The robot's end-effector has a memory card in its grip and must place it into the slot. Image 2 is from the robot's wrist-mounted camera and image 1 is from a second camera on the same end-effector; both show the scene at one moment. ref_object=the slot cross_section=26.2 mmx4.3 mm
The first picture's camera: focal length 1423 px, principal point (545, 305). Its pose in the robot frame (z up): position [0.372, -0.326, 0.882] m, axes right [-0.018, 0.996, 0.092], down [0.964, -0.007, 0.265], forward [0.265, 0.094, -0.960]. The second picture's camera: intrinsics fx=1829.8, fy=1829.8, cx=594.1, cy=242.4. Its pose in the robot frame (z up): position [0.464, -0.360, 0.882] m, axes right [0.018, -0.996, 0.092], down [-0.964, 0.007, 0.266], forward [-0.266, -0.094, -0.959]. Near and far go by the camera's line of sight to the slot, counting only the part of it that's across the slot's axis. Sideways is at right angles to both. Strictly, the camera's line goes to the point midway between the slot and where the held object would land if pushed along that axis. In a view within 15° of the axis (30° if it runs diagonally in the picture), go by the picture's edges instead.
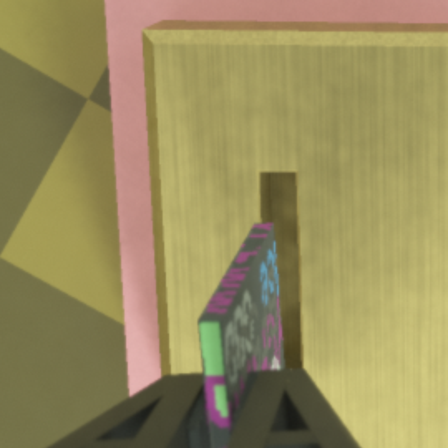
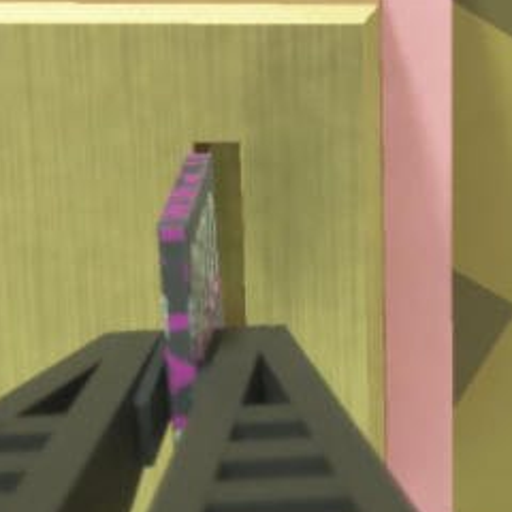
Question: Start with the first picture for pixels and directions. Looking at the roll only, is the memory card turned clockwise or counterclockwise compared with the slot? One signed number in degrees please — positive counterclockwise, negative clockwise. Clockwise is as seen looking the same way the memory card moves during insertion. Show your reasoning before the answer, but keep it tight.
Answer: Across its leading end, its midline runs from (263, 326) to (281, 325)
Matched to the slot, that would run from (263, 325) to (281, 325)
So it's rolled about 2° counterclockwise
Answer: 2
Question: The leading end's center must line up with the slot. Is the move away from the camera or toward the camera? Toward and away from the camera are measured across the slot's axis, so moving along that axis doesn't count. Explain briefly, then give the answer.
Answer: The first picture: leading end at (272, 325), slot at (281, 280)
The second picture: leading end at (208, 288), slot at (221, 280)
Let g be the gap along the axis, d the offset away from the first picture's camera, and s the offset to the right in the first picture
s ≈ 0.7 mm
In the first picture it looks 5.1 mm out along the axis: 0.26 g + 0.96 d - 0.01 s = 5.1
In the second picture it looks 1.0 mm out along the axis: 0.3 g - 0.95 d + 0.02 s = 1.0
Solving: g = 10.8 mm, d = 2.4 mm
Answer: Toward
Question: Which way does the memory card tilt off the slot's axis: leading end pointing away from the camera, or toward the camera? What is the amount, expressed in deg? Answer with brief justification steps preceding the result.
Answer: Leading end at (272, 325)
30 mm back along its center line: (224, 435)
If it were straight, that would be at (242, 416)
The difference has a component of 24.0 px away from the camera
At about 10.22 px/mm, that's 24.0 / 10.22 = 2.3 mm
Its back end leans asin(2.3 / 30) = 4° that way, so its leading end points toward the camera
Answer: 4° toward
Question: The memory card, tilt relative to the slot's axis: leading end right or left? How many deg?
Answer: 2° right
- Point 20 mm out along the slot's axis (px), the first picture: (264, 328)
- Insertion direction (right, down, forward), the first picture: [-0.09, -0.27, 0.96]
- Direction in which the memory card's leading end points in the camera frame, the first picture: [-0.03, -0.33, 0.95]
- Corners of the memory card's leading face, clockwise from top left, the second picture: (186, 153), (211, 152), (230, 419), (206, 420)
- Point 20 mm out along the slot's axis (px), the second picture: (196, 349)
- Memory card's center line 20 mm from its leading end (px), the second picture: (194, 348)
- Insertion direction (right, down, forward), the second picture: [-0.09, -0.27, 0.96]
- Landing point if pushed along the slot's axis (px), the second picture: (221, 255)
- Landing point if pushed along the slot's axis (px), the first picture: (280, 300)
